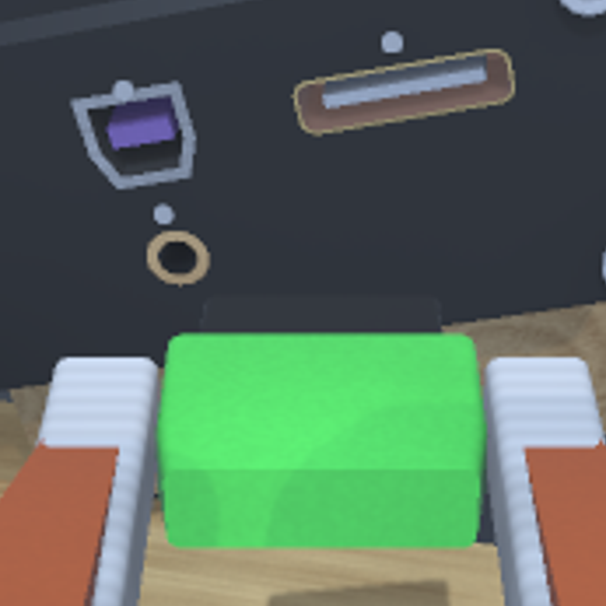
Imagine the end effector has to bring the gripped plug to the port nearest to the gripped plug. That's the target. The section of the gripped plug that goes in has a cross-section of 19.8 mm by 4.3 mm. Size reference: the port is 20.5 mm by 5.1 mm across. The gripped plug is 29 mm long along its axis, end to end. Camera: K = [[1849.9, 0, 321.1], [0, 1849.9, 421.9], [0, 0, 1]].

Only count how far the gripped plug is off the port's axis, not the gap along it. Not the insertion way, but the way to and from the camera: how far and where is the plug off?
6 mm too far from the camera
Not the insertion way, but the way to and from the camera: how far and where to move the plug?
6 mm closer to the camera
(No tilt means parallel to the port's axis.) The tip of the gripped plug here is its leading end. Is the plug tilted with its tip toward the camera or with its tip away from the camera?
It's tilted 6° with its tip away from the camera.
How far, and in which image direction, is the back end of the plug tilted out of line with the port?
4° to the right
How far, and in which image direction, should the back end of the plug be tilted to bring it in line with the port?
4° to the left
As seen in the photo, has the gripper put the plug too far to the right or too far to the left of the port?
It has put it too far to the left.
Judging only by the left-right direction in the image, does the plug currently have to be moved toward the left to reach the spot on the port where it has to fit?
No
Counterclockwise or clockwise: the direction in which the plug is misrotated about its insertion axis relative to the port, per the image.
clockwise
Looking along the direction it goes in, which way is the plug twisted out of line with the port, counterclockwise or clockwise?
It's twisted 13° clockwise out of line.
